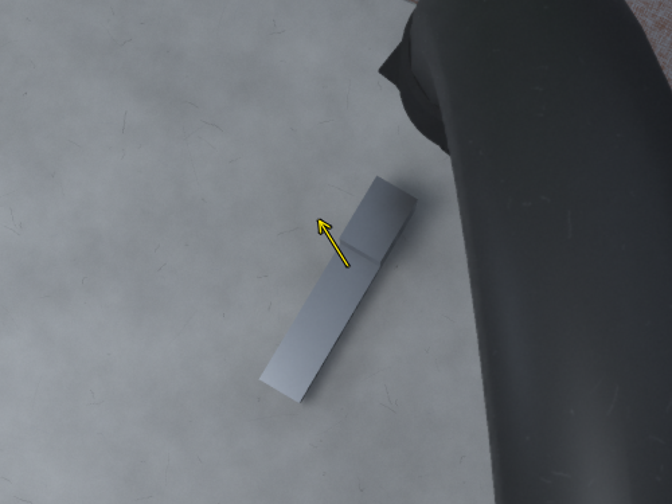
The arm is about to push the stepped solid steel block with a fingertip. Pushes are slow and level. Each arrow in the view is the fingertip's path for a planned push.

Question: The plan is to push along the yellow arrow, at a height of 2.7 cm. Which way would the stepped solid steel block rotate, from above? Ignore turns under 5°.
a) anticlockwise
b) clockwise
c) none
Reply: c
